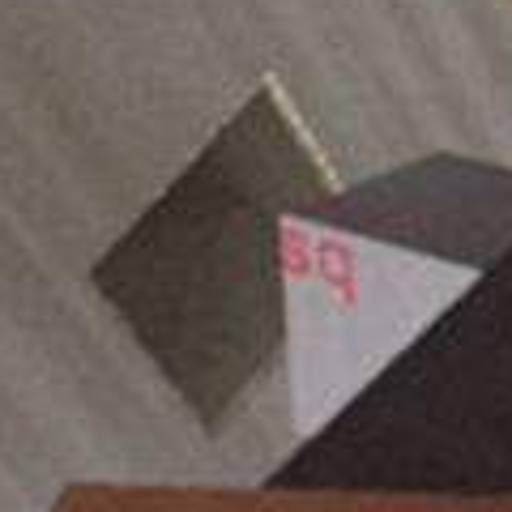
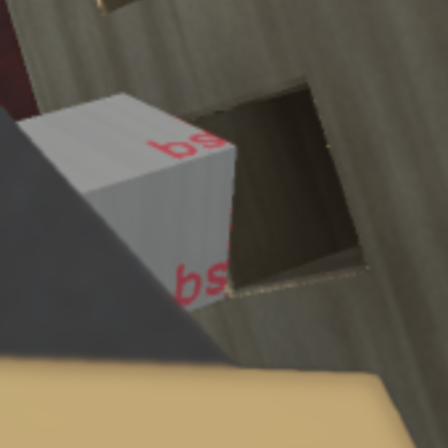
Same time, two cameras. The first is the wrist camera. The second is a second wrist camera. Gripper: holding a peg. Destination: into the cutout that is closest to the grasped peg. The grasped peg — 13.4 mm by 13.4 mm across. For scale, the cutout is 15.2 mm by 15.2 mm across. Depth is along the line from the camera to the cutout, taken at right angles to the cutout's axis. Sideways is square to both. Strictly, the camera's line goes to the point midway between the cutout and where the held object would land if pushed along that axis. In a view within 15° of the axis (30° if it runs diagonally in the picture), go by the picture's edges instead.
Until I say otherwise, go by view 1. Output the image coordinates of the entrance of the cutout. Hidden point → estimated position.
(241, 260)

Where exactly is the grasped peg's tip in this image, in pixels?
(362, 284)

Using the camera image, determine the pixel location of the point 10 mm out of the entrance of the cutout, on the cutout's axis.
(355, 307)

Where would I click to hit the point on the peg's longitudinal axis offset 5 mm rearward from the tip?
(424, 303)

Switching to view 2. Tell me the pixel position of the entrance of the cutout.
(265, 191)

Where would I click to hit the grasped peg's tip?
(178, 191)

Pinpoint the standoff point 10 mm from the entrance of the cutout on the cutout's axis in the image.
(181, 217)

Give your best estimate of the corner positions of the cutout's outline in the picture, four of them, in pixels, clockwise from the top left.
(177, 123), (302, 83), (362, 266), (230, 291)

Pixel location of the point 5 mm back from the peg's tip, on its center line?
(132, 206)

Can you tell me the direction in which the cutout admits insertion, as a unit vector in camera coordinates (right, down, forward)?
[0.80, -0.16, 0.57]

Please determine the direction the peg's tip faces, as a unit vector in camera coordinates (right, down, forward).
[0.84, -0.18, 0.52]

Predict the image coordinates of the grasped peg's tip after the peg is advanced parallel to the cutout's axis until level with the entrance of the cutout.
(237, 173)

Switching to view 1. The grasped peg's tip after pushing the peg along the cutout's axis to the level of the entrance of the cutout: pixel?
(281, 252)

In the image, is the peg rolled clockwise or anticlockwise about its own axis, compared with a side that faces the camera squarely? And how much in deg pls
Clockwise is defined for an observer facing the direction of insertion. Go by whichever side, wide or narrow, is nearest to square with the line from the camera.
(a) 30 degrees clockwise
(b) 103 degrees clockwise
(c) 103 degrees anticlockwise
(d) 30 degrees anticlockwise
d

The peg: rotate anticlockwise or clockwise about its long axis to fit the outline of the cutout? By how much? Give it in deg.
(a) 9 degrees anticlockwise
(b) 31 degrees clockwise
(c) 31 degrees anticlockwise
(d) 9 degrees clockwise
c

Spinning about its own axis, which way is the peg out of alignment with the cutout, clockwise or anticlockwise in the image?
It's out clockwise.

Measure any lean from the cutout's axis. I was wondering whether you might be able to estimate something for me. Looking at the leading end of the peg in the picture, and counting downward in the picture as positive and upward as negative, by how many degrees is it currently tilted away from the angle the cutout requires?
+4°

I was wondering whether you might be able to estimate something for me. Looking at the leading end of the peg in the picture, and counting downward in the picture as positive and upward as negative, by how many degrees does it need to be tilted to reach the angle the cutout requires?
-4°

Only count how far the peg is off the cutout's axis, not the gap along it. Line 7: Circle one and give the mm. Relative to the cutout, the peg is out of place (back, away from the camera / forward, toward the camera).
Back, away from the camera, 3 mm

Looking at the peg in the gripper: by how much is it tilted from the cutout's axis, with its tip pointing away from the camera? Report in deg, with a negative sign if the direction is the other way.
-1

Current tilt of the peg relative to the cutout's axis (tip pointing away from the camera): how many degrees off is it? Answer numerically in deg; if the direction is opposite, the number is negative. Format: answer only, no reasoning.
-1
